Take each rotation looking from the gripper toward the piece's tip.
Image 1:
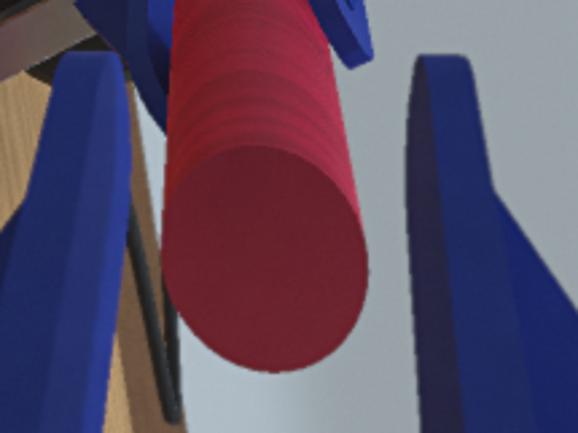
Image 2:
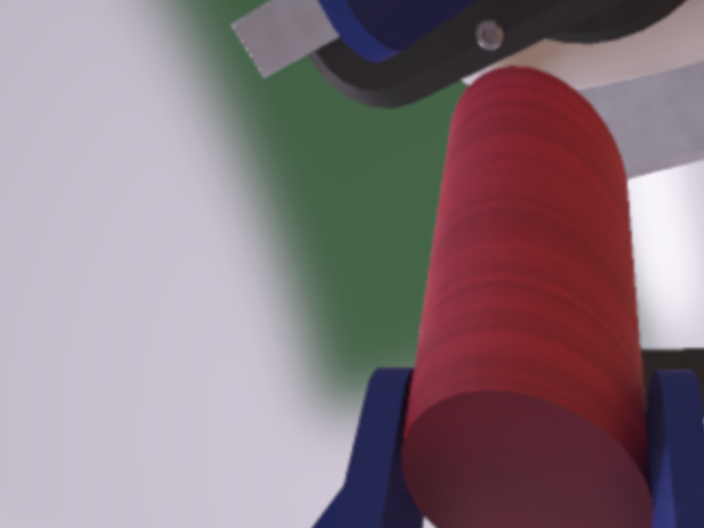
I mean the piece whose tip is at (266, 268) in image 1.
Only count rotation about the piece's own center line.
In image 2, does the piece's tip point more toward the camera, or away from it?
away

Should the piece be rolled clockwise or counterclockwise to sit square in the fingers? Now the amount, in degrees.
20° clockwise

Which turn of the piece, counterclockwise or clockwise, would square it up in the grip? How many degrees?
20° clockwise
